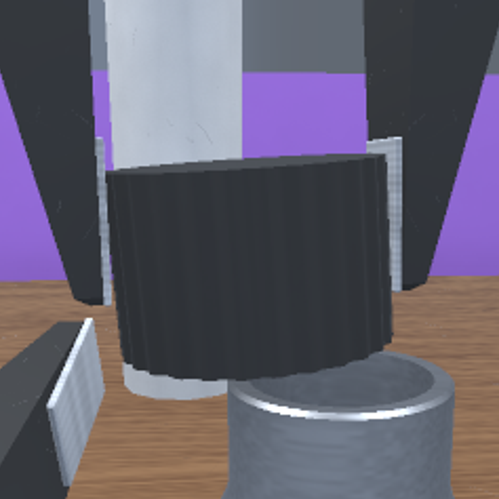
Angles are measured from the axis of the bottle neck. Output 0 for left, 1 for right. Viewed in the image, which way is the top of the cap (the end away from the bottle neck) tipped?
0
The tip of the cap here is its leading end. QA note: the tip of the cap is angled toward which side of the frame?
Right
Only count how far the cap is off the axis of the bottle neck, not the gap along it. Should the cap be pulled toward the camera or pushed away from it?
pushed
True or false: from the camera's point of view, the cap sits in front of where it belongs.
True
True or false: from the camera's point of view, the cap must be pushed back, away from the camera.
True
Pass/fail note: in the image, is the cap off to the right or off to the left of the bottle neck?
Off to the left
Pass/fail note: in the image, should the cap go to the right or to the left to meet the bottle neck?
To the right
